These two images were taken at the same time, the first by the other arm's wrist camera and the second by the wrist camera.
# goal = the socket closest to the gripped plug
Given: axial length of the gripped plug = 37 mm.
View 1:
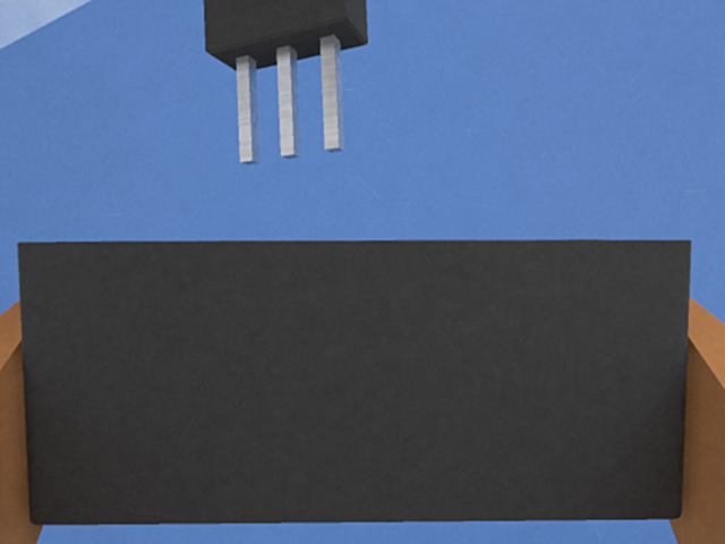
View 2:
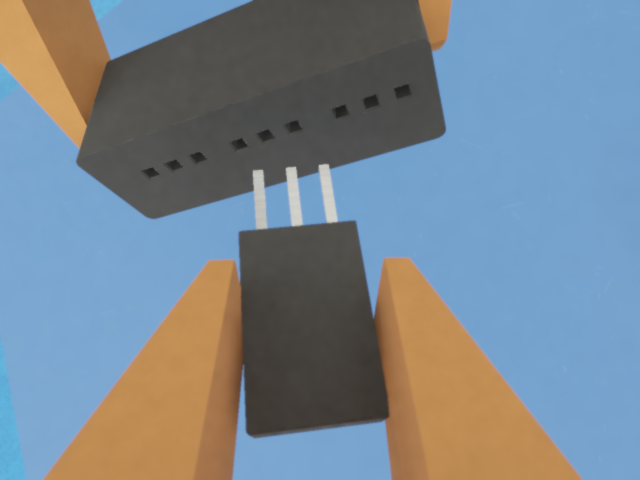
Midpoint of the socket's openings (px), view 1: (334, 240)
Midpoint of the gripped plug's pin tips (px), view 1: (291, 156)
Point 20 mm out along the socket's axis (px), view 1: (332, 48)
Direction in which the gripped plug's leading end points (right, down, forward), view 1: [0.04, 1.00, -0.02]
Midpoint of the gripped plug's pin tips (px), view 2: (291, 170)
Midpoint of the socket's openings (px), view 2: (265, 136)
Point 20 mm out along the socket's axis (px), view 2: (264, 238)
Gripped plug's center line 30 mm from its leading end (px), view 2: (312, 366)
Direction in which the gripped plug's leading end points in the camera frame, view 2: [-0.12, -0.88, 0.46]
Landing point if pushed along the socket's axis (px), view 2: (290, 129)
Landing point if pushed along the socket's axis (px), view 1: (292, 240)
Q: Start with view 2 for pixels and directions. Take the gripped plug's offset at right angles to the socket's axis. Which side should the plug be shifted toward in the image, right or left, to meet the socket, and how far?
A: Left, 4.1 mm
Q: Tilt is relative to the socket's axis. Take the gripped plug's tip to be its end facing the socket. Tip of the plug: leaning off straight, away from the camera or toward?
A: Toward
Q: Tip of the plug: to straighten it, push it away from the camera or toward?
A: Away
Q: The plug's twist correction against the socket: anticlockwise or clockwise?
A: The twist correction is anticlockwise.
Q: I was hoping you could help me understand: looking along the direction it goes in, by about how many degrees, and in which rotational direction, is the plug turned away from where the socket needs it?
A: 22° clockwise
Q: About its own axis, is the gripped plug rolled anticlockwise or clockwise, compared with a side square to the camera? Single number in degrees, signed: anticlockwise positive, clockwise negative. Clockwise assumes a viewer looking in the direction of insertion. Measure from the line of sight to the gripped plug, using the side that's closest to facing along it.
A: -1
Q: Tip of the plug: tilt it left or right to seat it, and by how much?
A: Right by 4°
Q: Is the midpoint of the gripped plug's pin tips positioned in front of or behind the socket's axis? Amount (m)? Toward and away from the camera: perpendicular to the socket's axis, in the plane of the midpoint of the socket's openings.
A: In front, 0.0019 m
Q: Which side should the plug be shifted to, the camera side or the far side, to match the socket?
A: The far side, 1.9 mm.
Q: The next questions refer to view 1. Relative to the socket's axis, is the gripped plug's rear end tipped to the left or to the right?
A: Left
